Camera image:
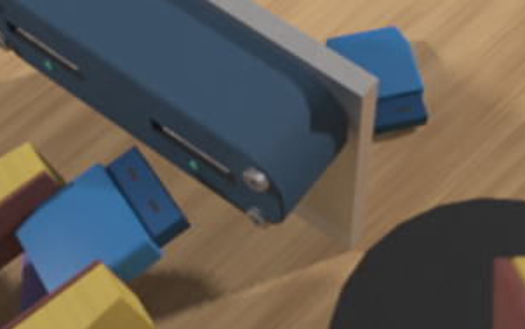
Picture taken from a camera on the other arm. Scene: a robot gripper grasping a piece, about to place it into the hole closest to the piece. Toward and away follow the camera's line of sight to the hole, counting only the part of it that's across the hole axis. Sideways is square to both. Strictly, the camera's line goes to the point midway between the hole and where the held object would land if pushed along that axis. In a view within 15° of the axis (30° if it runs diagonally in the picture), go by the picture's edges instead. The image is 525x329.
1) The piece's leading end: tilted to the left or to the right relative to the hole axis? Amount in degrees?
Right, 12°
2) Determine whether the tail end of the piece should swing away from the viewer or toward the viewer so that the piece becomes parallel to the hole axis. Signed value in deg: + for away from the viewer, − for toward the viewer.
-19
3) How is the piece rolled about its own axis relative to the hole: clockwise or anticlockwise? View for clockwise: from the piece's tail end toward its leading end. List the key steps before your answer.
Across its leading end, its midline runs from (139, 150) to (188, 221)
Matched to the hole, that would run from (134, 144) to (192, 225)
So it's rolled about 13° anticlockwise
Final answer: Anticlockwise
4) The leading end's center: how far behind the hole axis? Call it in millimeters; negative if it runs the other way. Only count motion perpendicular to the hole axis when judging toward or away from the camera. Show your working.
Leading end at (162, 184), hole at (192, 151)
Gap along the axis ≈ 8.9 mm
Pushed straight in, it lands at (192, 151)
Its miss has a component of 0.4 px toward the viewer
Scale that way ≈ 1.62 px/mm
Offset = 0.4 / 1.62 = 0.2 mm
Final answer: -0.2
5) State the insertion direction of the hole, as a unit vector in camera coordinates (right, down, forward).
[0.59, -0.69, 0.42]
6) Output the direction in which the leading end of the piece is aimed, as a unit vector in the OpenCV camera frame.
[0.80, -0.59, 0.12]
